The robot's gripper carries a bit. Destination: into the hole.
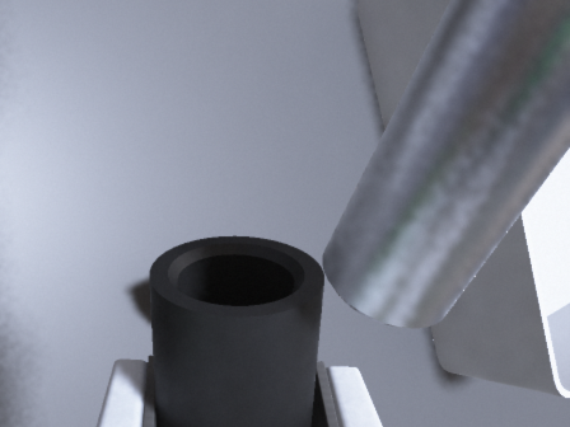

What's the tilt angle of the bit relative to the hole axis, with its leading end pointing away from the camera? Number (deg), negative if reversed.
12
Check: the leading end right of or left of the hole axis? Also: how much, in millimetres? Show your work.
Leading end at (379, 287), hole at (235, 271)
Gap along the axis ≈ 2.1 mm
Pushed straight in, it lands at (376, 307)
Its miss has a component of 143.1 px right
Scale that way ≈ 10.18 px/mm
Offset = 143.1 / 10.18 = 14.1 mm
Answer: right, 14.1 mm
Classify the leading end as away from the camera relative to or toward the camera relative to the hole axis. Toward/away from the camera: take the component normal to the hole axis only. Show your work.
Leading end at (379, 287), hole at (235, 271)
Gap along the axis ≈ 2.1 mm
Pushed straight in, it lands at (376, 307)
Its miss has a component of 24.6 px toward the camera
Scale that way ≈ 4.77 px/mm
Offset = 24.6 / 4.77 = 5.2 mm
Answer: toward
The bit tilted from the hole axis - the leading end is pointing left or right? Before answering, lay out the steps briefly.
Leading end at (379, 287)
20 mm back along its center line: (497, 95)
If it were straight, that would be at (410, 66)
The difference has a component of 81.2 px right
At about 14.09 px/mm, that's 81.2 / 14.09 = 5.8 mm
Its tail end leans asin(5.8 / 20) = 17° that way, so its leading end points left
Answer: left
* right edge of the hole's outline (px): (295, 276)
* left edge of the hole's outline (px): (178, 267)
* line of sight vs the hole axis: 63 degrees
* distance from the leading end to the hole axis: 15.0 mm
